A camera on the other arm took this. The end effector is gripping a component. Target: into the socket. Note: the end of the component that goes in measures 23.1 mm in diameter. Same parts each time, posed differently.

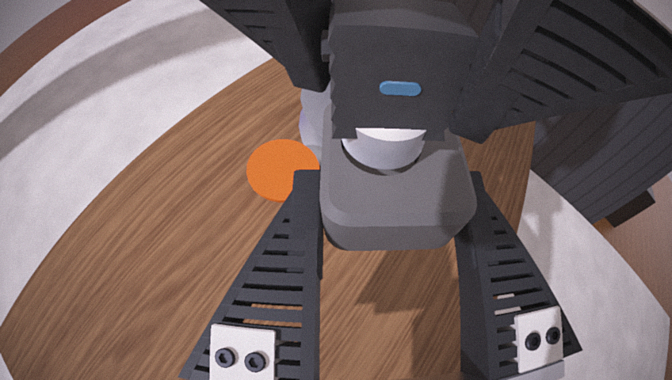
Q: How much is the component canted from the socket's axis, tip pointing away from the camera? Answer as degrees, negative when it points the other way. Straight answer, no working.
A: 0
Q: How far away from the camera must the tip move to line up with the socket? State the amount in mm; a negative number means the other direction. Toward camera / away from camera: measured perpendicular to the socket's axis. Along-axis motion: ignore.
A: 0
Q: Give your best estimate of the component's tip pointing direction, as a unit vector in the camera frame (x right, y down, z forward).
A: [0.01, 0.49, 0.87]

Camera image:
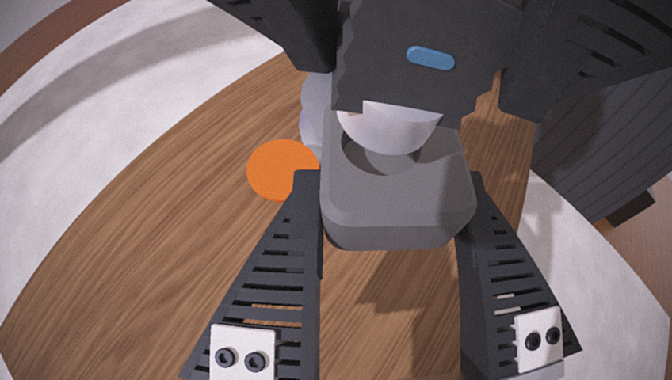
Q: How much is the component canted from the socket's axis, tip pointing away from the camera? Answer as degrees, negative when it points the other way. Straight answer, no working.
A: 1
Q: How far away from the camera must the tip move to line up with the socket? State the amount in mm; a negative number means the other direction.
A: 4
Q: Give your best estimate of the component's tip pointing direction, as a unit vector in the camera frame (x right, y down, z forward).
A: [-0.16, 0.43, 0.89]

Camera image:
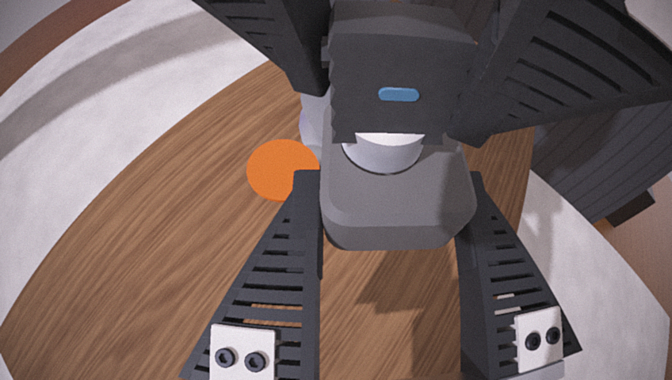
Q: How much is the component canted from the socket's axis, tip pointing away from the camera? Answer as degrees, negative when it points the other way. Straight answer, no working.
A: 0
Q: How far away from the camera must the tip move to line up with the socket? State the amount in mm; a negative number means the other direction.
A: 0
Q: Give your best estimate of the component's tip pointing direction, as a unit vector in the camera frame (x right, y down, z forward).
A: [0.01, 0.49, 0.87]

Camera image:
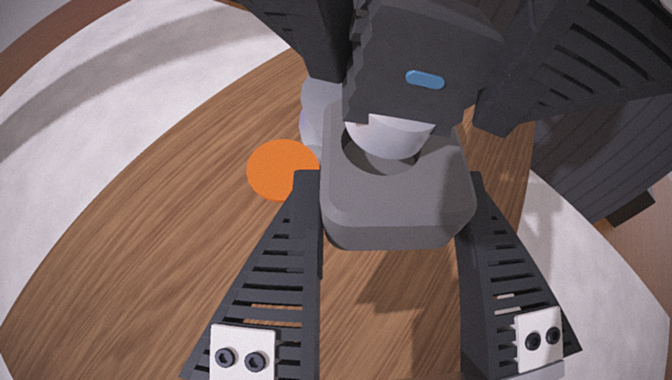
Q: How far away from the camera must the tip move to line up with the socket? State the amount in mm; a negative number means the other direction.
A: -2
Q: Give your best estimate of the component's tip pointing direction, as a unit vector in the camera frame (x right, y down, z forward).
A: [-0.17, 0.46, 0.87]

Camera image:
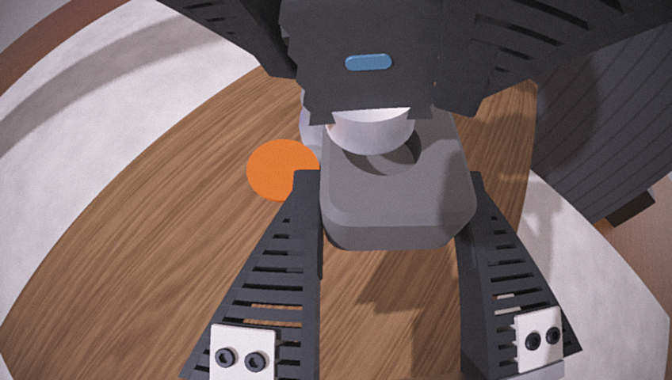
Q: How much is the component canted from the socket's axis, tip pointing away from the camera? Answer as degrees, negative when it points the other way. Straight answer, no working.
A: 2
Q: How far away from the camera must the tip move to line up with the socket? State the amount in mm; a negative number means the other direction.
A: 1
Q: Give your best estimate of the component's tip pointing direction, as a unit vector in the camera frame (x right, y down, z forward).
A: [0.12, 0.48, 0.87]

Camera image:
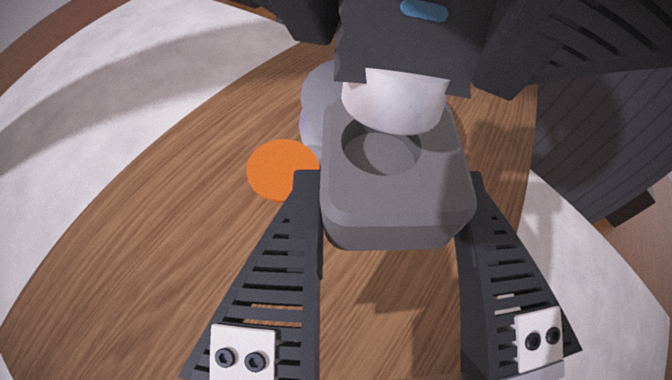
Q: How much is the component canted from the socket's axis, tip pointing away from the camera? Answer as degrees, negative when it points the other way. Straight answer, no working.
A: -13
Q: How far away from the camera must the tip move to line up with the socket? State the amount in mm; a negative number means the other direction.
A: 4
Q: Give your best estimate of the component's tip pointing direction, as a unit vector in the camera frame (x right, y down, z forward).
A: [-0.08, 0.65, 0.75]

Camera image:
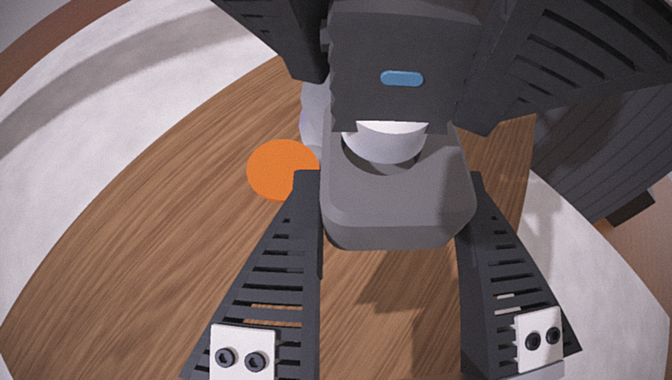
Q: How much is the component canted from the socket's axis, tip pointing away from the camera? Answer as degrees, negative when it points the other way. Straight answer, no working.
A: 0
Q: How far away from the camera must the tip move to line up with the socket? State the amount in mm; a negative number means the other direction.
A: 0
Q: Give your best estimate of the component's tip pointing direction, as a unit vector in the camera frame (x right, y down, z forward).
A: [0.01, 0.49, 0.87]

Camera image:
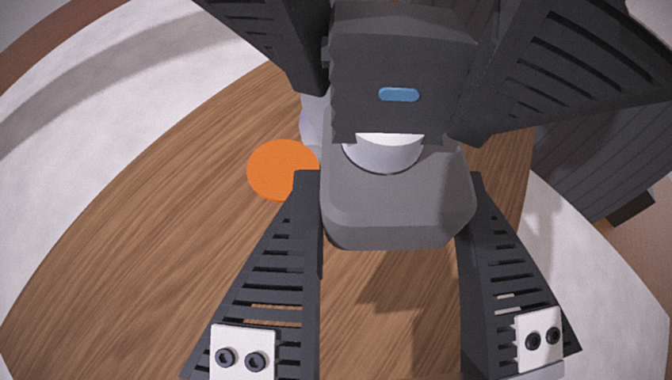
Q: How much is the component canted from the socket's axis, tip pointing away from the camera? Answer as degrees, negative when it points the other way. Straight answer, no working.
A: 0
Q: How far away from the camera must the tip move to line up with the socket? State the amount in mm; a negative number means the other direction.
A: 0
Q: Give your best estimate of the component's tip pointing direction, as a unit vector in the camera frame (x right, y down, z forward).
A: [0.01, 0.49, 0.87]
